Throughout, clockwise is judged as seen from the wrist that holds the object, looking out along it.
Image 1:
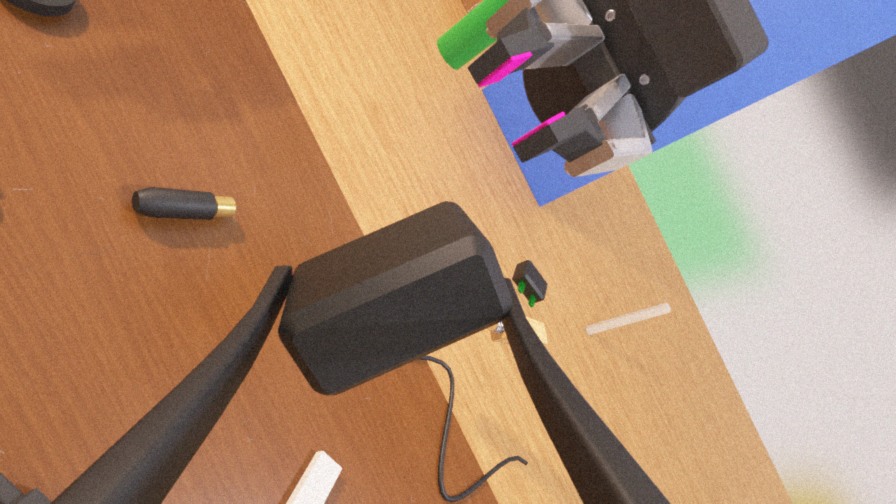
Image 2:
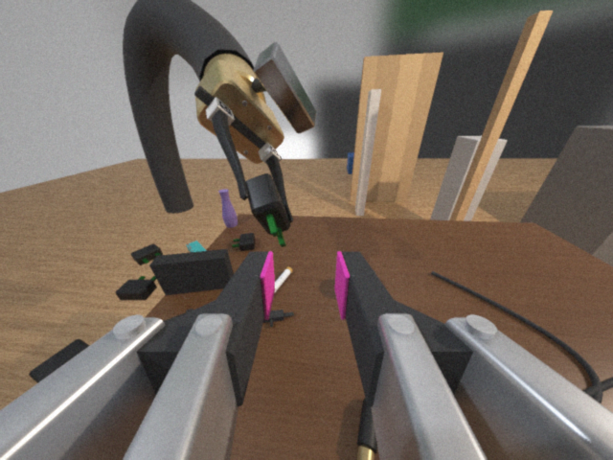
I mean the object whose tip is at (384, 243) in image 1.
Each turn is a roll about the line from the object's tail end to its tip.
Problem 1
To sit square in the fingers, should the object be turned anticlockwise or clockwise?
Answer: Clockwise
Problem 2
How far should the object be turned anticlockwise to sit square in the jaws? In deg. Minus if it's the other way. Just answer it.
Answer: -26
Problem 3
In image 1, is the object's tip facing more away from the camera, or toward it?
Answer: Away
